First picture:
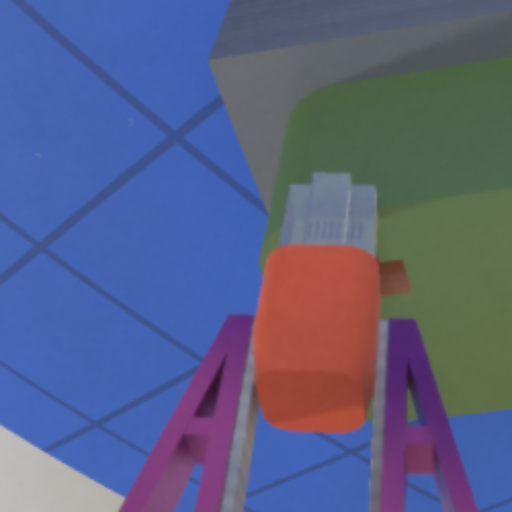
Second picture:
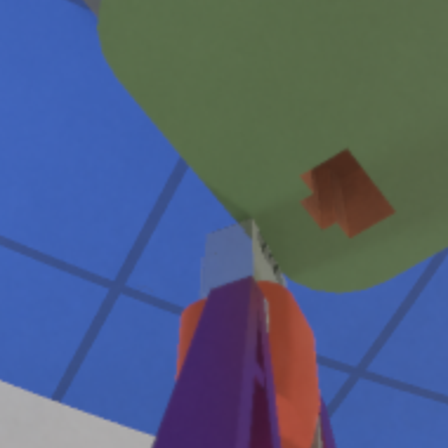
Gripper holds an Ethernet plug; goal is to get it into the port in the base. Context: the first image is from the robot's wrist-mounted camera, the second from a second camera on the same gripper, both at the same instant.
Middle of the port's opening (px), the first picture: (367, 280)
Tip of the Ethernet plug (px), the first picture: (334, 201)
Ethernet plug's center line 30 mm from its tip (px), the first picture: (313, 378)
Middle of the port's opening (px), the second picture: (348, 194)
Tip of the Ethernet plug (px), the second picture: (246, 257)
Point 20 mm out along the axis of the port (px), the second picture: (364, 288)
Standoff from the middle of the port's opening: 0.02 cm
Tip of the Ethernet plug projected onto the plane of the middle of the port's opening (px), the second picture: (246, 256)
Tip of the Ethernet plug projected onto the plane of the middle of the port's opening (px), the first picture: (334, 201)

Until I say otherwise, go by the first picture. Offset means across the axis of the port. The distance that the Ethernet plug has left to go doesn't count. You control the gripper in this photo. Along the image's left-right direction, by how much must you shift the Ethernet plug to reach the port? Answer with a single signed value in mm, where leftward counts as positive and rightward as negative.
-5.6 mm

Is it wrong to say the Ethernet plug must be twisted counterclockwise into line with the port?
No

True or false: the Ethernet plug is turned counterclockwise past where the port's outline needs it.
False

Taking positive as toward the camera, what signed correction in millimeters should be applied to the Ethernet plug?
-15.5 mm

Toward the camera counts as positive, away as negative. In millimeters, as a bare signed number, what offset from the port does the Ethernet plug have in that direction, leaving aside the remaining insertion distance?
15.5
